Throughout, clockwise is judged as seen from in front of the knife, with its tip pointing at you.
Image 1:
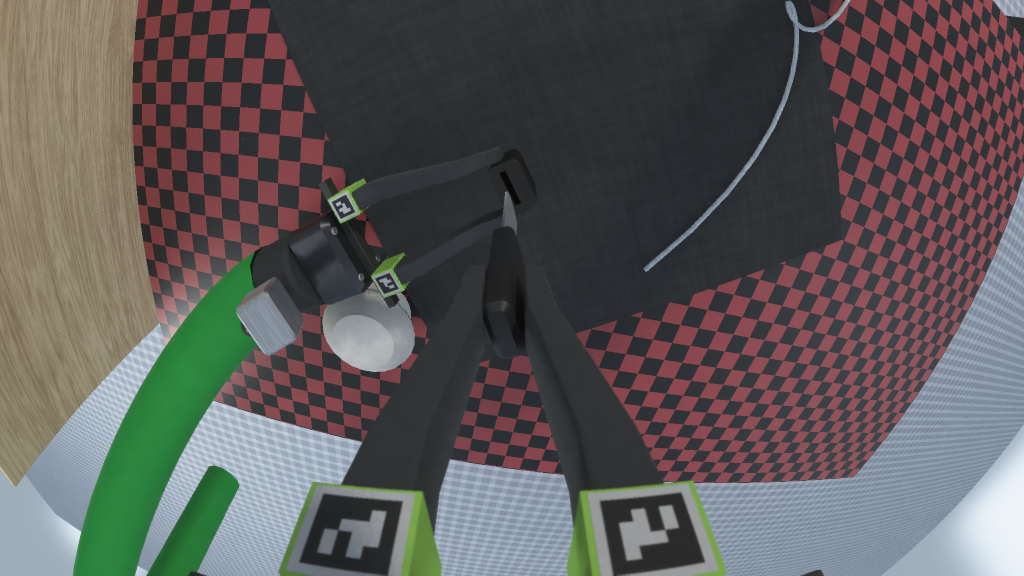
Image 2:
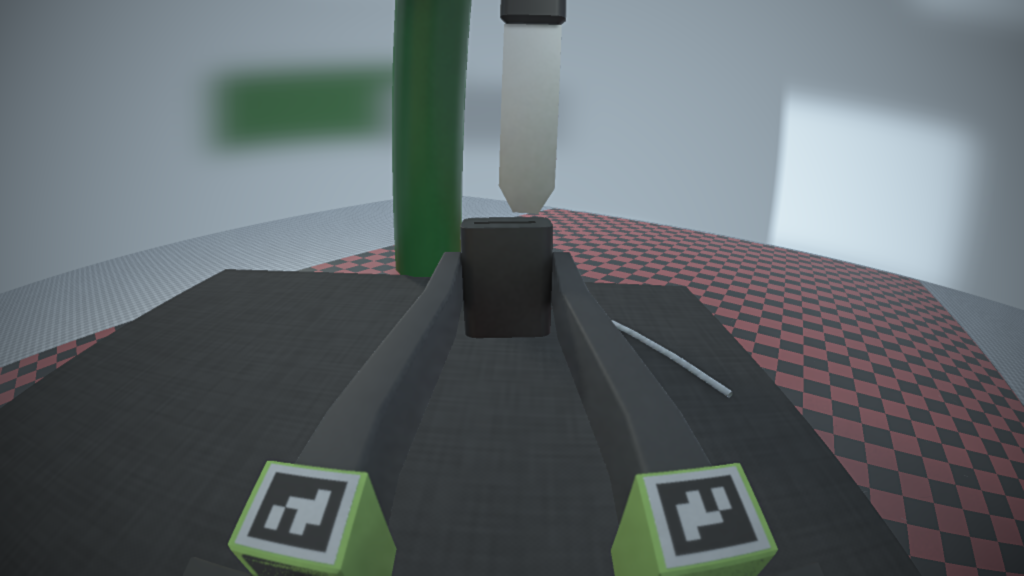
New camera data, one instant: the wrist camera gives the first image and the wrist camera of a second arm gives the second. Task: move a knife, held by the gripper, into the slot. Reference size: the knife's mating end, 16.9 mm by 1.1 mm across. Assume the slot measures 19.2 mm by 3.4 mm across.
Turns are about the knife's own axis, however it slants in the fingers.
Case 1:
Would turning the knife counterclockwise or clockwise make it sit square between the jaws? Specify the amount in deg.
Counterclockwise, 15.7 degrees

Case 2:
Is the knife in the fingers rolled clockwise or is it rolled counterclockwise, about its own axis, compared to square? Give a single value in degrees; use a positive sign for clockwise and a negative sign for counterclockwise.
15.7
